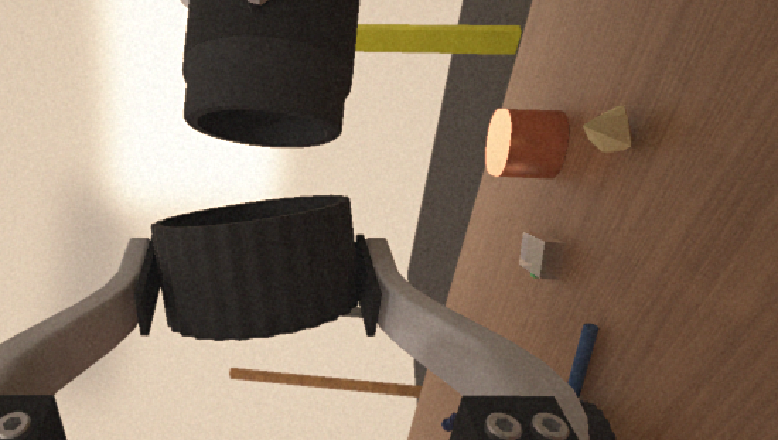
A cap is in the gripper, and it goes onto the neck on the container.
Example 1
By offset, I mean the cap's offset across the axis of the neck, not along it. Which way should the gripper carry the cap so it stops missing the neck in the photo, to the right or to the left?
It should carry it to the right.
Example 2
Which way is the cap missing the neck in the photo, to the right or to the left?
It's missing it to the left.
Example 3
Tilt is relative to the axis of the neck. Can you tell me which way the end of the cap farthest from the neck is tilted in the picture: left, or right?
Right
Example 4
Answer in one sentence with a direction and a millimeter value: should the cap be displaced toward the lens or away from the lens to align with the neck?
It should be displaced 13.6 mm away from the lens.
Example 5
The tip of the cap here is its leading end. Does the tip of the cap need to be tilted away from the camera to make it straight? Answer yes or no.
yes
